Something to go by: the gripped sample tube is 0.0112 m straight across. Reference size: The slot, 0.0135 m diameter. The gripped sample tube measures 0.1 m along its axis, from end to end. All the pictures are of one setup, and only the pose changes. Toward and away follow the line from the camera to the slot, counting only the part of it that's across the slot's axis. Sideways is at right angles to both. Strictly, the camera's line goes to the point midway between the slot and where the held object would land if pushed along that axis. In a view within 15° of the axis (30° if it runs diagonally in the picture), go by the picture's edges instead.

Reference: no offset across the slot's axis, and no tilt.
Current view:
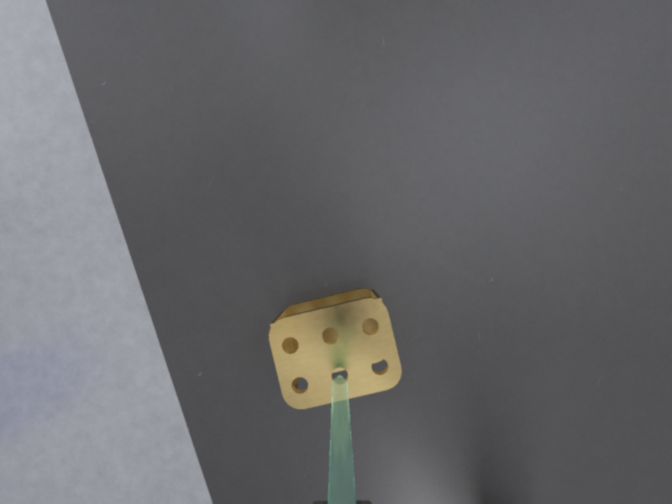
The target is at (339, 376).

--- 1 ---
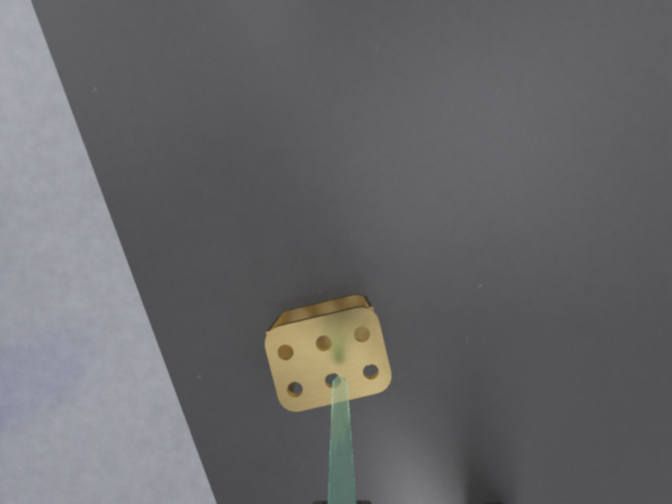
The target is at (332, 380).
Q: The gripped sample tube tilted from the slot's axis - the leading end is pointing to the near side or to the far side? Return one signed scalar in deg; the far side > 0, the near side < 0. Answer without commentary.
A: +2

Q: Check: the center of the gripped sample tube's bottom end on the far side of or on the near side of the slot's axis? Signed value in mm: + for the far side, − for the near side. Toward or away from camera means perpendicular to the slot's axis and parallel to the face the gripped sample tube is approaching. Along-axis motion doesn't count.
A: -10
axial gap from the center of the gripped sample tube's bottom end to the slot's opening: 11 mm

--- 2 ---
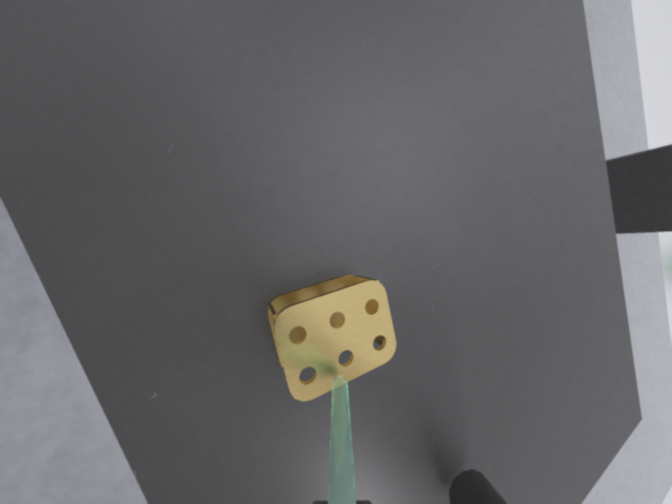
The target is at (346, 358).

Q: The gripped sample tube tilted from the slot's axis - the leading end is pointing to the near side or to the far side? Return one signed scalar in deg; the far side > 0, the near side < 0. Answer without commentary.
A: +15

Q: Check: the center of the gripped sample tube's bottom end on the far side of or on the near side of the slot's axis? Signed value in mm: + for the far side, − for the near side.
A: +6
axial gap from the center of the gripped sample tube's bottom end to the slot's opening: 3 mm

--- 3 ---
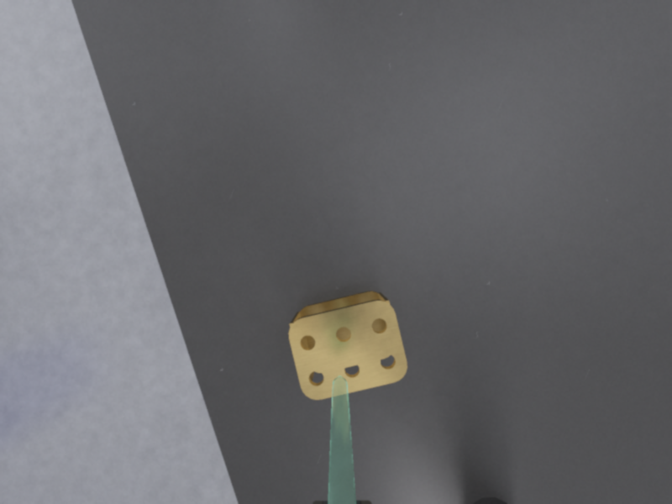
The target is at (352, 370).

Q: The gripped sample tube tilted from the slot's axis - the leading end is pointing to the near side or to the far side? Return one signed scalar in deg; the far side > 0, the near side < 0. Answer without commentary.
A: 0

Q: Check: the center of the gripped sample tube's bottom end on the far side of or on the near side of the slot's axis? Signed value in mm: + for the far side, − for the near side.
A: -7
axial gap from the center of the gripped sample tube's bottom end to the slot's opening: 23 mm

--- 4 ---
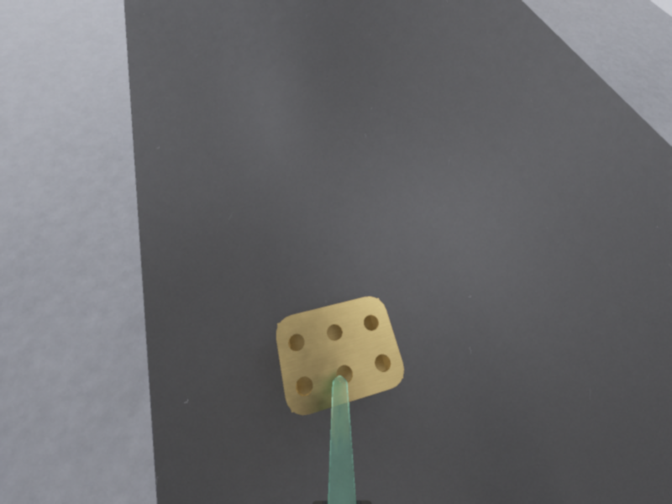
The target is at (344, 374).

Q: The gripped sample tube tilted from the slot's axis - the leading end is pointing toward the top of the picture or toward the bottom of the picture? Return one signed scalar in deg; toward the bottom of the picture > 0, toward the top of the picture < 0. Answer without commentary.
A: -21

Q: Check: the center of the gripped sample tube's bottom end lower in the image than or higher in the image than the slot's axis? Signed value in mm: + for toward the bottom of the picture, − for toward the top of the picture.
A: +2

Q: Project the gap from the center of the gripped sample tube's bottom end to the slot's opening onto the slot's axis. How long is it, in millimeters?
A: Hard to tell from nearly end-on: about 0 to 13 mm. A side view would help.

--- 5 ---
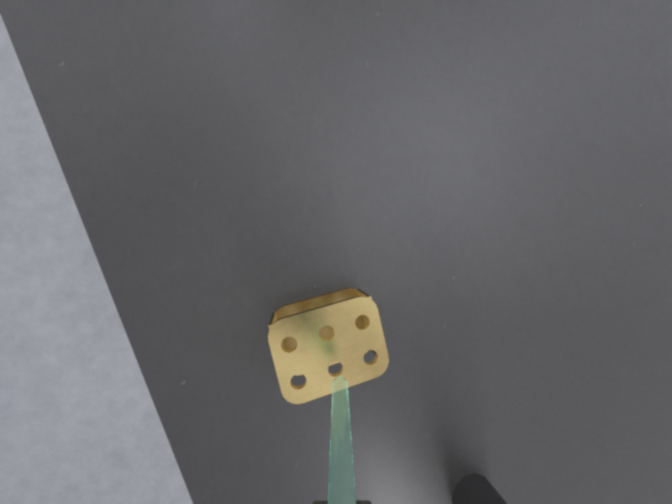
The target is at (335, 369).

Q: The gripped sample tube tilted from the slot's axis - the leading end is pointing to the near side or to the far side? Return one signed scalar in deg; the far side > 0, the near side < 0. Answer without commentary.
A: +4

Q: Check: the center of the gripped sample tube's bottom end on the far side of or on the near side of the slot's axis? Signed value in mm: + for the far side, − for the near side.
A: -3
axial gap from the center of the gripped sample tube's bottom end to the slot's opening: 19 mm

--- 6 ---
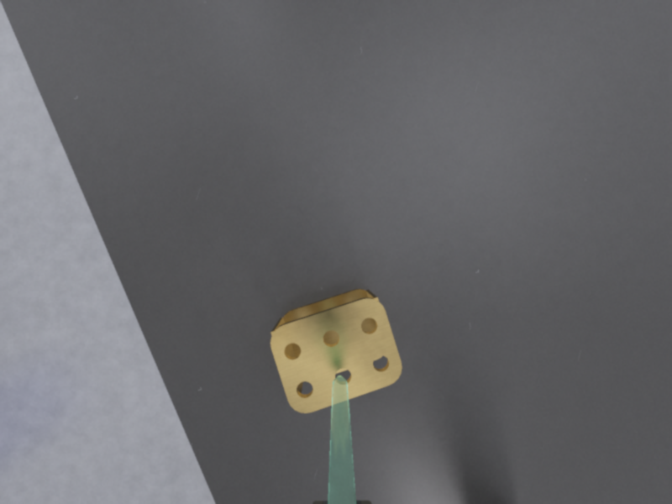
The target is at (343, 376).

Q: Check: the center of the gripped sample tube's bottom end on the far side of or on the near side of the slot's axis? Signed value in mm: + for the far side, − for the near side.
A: -3
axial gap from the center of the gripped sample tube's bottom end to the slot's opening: 6 mm
